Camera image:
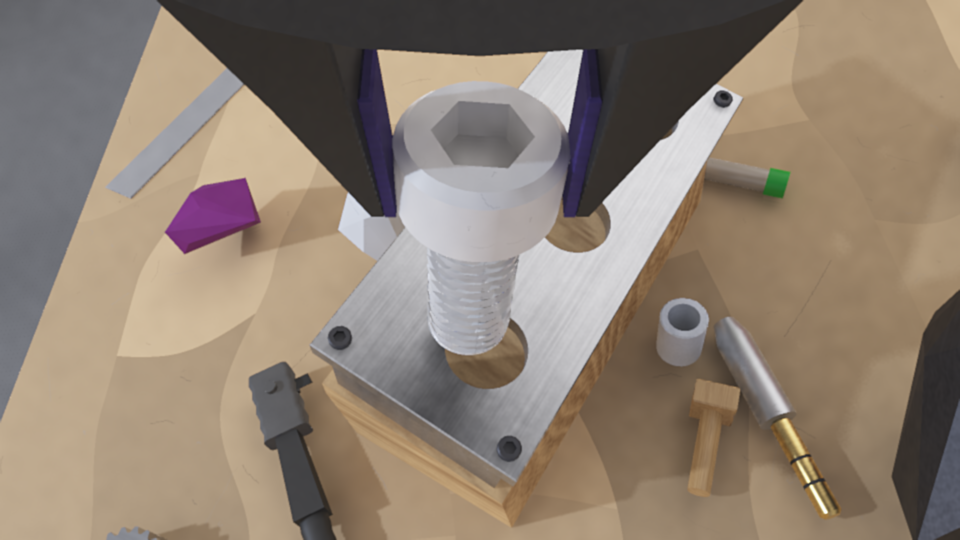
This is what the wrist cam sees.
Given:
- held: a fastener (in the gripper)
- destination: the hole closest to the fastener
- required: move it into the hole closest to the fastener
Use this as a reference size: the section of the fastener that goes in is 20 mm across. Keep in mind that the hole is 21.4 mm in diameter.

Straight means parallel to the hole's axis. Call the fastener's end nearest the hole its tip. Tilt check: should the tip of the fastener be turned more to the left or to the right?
left

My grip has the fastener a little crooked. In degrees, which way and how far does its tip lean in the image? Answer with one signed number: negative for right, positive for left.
-3°

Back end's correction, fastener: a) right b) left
a

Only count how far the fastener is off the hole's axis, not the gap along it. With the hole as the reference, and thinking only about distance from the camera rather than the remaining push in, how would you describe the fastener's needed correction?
Closer to the camera

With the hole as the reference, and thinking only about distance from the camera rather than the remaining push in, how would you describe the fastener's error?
Further from the camera than the target

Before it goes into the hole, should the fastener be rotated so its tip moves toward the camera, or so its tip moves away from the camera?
It should be rotated so its tip moves away from the camera.

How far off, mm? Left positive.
6.1 mm
